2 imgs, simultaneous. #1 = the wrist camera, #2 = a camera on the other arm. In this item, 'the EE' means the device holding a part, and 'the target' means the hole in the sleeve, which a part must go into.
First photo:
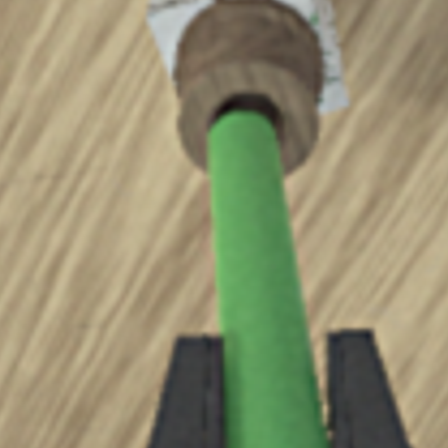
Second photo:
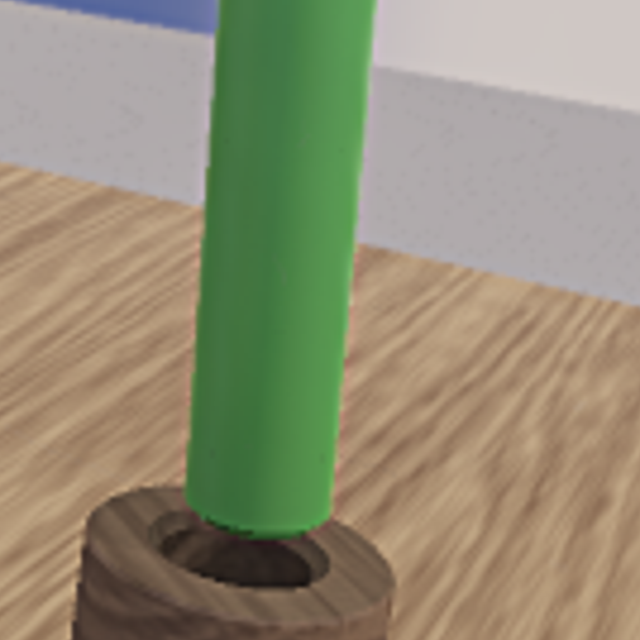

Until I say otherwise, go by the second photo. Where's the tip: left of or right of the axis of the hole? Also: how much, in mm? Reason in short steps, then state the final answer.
Tip at (255, 515), hole at (238, 547)
Gap along the axis ≈ 2.5 mm
Pushed straight in, it lands at (251, 543)
Its miss has a component of 12.5 px right
Scale that way ≈ 12.66 px/mm
Offset = 12.5 / 12.66 = 1.0 mm
Final answer: Right, 1.0 mm

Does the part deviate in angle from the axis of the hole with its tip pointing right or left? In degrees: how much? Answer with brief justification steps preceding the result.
Tip at (255, 515)
30 mm back along its center line: (283, 163)
If it were straight, that would be at (308, 165)
The difference has a component of 25.0 px left
At about 13.28 px/mm, that's 25.0 / 13.28 = 1.9 mm
Its back end leans asin(1.9 / 30) = 4° that way, so its tip points right
Final answer: Right, 4°

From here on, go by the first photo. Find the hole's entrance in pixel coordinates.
(248, 126)

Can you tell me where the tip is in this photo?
(241, 138)

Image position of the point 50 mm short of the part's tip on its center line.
(263, 324)

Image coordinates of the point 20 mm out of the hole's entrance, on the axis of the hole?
(248, 187)

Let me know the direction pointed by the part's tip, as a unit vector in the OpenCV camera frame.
[-0.09, -0.35, 0.93]

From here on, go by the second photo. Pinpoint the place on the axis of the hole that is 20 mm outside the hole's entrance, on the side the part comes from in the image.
(272, 318)

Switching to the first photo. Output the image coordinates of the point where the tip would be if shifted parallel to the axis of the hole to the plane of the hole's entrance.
(242, 131)

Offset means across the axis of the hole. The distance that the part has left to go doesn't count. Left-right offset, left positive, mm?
1.2 mm
